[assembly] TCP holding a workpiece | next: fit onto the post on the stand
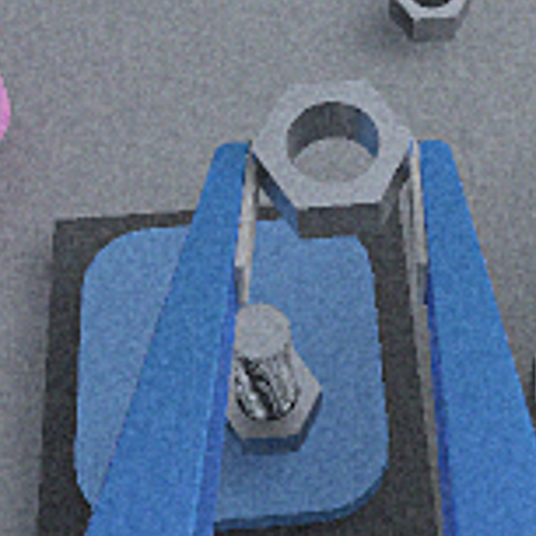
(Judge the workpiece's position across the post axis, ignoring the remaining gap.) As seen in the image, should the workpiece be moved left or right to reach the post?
Left

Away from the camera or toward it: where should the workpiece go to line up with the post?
Away from it
